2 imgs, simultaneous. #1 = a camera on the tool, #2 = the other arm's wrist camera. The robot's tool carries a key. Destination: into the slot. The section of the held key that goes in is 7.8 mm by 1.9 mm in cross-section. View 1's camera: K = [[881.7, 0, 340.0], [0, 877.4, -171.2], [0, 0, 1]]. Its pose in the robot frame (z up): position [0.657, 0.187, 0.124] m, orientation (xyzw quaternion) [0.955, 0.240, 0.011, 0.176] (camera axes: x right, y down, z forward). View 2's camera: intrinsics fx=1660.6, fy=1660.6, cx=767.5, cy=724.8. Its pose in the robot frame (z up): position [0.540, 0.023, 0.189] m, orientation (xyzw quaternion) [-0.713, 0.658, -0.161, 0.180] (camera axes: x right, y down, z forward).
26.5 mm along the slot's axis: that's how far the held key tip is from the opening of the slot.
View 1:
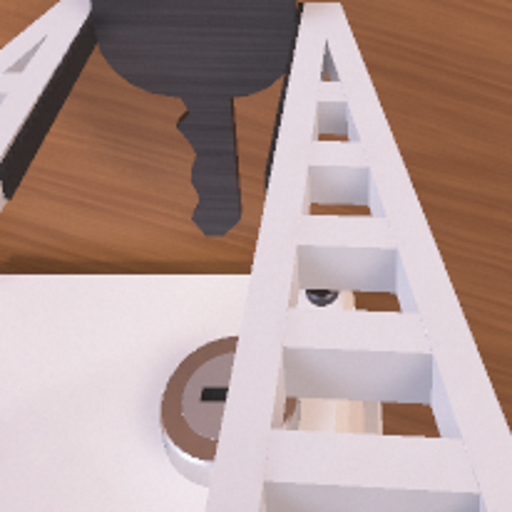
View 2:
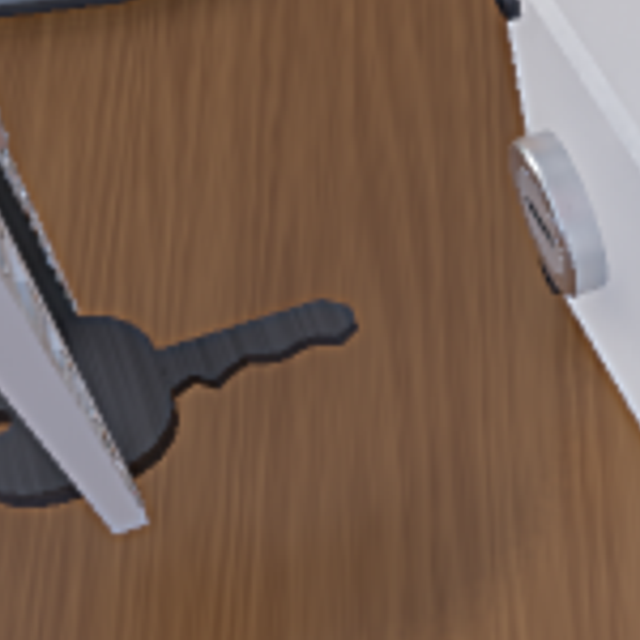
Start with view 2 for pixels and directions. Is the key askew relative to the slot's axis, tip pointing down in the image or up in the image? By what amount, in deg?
3 degrees down

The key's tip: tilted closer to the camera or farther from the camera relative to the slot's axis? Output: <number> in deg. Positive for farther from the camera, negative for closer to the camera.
-1

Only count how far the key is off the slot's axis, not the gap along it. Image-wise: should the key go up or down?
Up

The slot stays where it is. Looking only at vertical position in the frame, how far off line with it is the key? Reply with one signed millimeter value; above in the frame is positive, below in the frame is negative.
-3.0 mm
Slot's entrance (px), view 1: (228, 394)
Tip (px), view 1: (215, 231)
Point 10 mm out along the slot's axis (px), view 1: (221, 344)
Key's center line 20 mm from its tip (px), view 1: (204, 118)
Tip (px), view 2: (354, 317)
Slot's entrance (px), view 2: (540, 222)
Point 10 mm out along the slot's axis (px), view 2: (468, 248)
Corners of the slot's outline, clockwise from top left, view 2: (526, 194), (552, 236), (554, 249), (529, 207)
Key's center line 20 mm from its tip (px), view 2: (201, 365)
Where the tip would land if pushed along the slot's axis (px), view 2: (544, 246)
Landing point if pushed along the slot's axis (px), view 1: (235, 366)
